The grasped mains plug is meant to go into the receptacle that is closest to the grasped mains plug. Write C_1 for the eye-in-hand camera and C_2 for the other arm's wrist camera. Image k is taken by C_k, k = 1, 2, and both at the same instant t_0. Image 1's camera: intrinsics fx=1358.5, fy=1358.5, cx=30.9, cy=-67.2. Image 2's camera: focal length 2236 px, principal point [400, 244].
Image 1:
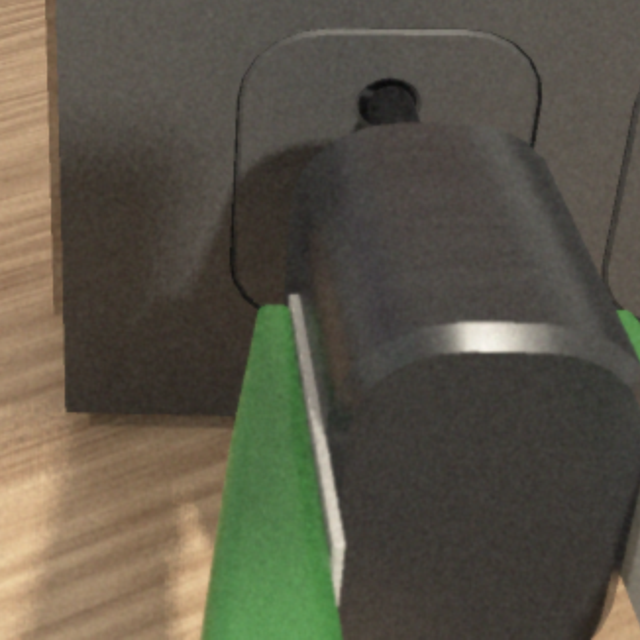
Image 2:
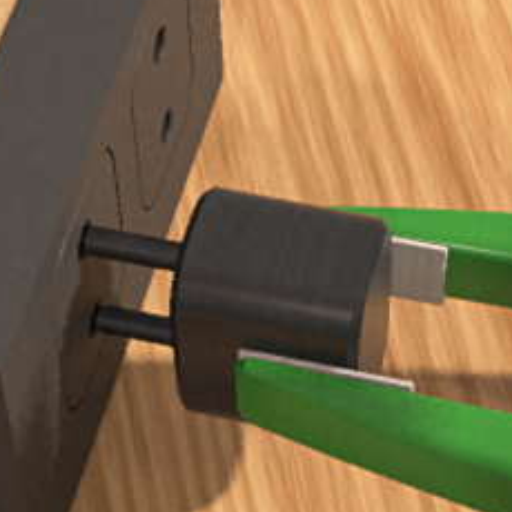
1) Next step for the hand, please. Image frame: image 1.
It's lined up and straight, so guide it straight in.
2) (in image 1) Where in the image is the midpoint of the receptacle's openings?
[379, 185]
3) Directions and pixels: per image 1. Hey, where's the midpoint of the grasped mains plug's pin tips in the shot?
[381, 182]
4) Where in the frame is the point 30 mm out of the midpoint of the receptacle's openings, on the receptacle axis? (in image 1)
[444, 410]
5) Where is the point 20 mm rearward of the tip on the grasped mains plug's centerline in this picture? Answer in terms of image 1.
[420, 320]
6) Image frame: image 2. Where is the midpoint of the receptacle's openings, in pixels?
[90, 281]
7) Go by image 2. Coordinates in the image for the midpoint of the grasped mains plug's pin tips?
[91, 279]
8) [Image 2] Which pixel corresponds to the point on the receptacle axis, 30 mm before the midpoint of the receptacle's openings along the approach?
[292, 320]
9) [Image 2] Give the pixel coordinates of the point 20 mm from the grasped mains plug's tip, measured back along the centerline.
[226, 305]
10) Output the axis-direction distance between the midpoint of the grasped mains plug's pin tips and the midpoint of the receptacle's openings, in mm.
0
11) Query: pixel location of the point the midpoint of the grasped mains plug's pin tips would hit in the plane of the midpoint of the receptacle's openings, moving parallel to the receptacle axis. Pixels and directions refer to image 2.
[90, 279]
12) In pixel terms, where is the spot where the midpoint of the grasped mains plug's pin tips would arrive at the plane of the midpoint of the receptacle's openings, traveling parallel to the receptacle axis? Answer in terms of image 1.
[380, 181]
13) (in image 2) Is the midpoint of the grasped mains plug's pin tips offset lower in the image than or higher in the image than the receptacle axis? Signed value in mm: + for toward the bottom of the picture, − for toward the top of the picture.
0
